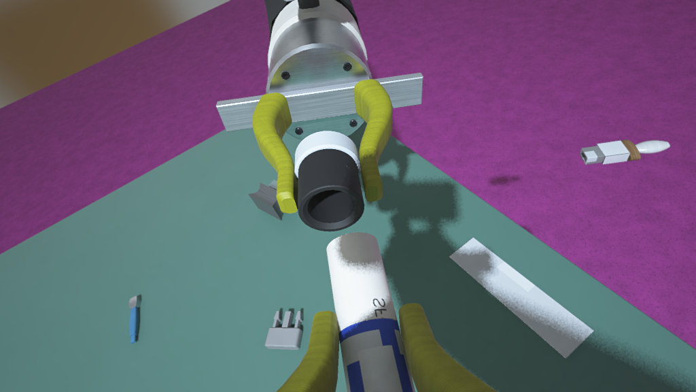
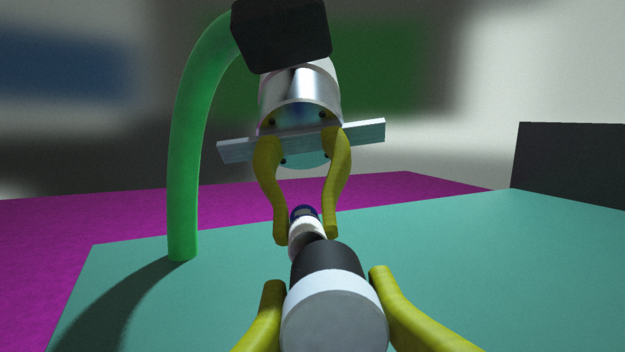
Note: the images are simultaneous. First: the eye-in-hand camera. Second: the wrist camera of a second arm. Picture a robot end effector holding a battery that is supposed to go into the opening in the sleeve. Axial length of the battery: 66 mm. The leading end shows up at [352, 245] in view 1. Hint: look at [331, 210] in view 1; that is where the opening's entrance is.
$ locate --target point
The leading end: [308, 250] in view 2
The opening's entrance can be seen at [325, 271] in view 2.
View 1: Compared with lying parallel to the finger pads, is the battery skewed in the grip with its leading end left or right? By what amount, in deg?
6° left
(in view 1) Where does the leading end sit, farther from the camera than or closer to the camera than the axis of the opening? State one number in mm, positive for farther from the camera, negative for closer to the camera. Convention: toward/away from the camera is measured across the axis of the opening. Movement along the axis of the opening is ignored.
-1
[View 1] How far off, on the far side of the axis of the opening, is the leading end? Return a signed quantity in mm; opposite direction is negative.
-1
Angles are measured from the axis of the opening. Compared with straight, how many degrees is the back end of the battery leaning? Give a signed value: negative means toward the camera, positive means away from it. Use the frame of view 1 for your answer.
+8°
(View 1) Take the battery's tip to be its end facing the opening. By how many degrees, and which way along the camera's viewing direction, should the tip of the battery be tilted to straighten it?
8° away from the camera
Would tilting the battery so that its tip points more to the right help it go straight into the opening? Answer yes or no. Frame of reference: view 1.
yes
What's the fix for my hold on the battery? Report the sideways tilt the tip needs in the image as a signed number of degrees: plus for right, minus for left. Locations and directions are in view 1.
3°
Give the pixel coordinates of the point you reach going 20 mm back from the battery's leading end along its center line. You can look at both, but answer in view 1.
[362, 299]
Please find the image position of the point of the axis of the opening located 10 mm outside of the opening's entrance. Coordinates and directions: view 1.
[333, 230]
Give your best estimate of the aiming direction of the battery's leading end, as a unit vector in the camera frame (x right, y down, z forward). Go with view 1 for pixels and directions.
[-0.17, -0.78, 0.60]
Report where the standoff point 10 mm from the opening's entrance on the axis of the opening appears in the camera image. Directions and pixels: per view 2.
[324, 258]
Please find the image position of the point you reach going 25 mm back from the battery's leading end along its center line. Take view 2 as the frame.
[306, 234]
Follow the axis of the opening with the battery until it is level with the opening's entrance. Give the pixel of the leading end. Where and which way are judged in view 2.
[309, 273]
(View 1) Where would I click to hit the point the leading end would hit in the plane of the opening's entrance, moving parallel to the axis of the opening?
[346, 207]
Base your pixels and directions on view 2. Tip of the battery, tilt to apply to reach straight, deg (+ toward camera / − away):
-8°
